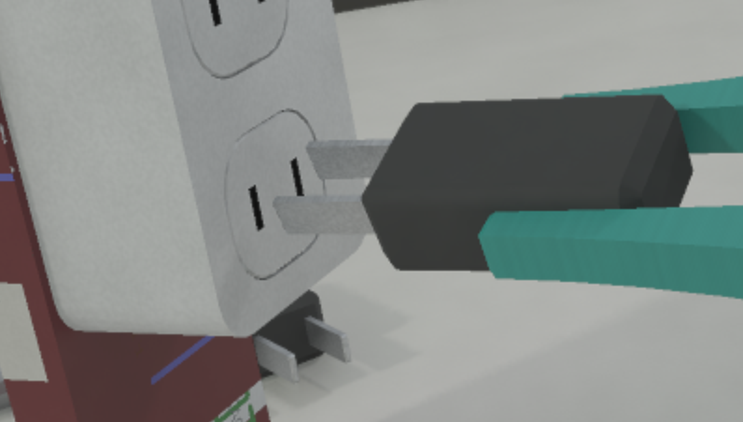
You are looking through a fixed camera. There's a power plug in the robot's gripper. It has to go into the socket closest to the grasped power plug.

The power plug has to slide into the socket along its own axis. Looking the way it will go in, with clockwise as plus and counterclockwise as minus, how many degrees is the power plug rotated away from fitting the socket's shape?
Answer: -21°

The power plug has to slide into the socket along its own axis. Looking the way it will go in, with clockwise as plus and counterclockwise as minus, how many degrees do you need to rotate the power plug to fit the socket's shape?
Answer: +21°

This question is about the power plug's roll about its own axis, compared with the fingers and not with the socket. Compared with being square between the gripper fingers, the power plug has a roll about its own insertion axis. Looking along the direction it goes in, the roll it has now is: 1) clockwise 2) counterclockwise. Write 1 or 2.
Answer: 2

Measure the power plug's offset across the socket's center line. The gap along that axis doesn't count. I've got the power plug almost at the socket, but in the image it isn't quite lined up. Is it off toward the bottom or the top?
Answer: top

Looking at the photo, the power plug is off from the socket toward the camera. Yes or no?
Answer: Yes
